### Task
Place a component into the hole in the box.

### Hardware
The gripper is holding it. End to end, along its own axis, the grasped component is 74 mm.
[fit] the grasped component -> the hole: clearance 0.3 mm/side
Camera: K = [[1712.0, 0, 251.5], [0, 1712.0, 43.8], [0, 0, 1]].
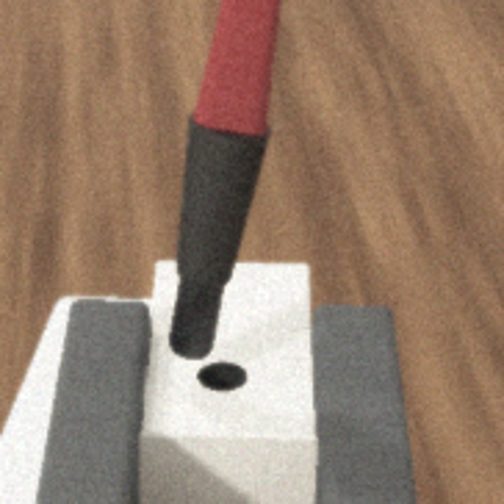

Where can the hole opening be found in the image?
x=222, y=376
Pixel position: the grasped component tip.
x=189, y=351
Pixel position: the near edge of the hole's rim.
x=222, y=391
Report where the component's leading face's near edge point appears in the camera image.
x=189, y=360
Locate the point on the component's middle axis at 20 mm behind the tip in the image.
x=228, y=133
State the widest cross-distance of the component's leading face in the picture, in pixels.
38
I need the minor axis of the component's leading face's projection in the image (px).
16
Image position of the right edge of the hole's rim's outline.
x=248, y=376
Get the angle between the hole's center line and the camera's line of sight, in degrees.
56
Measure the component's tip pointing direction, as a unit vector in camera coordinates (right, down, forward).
[-0.17, 0.95, 0.26]
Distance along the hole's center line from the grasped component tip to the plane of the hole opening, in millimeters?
3 mm
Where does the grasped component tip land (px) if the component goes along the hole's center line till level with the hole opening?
x=189, y=378
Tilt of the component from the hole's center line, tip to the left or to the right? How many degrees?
8° left
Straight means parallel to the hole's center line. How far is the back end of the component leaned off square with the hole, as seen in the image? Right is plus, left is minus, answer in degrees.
8°
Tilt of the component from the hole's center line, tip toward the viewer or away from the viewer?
toward
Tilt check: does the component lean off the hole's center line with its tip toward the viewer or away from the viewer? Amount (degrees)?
8° toward
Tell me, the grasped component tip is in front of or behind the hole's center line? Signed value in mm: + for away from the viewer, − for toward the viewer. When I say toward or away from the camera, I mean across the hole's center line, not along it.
0
